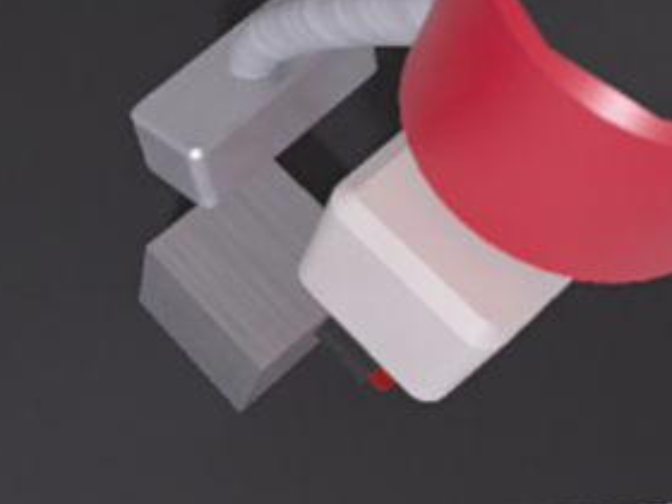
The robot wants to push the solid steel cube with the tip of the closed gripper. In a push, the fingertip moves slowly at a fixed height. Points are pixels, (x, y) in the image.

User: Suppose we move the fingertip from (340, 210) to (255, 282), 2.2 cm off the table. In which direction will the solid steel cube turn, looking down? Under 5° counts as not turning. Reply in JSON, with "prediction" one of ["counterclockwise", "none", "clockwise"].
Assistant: {"prediction": "none"}
